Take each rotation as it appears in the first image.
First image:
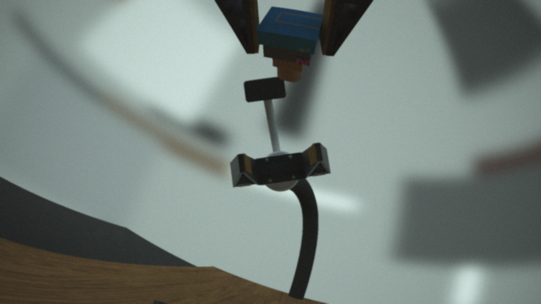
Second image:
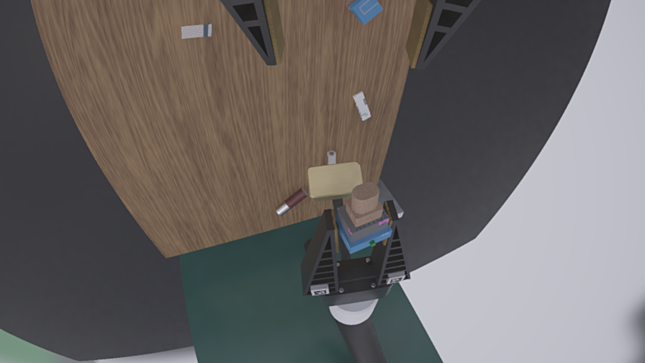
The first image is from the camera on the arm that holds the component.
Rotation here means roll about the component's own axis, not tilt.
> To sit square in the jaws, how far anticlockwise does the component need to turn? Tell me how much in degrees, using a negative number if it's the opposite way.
15
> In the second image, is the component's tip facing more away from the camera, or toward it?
Toward
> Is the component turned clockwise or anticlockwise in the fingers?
Clockwise
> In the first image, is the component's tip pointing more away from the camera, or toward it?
Away
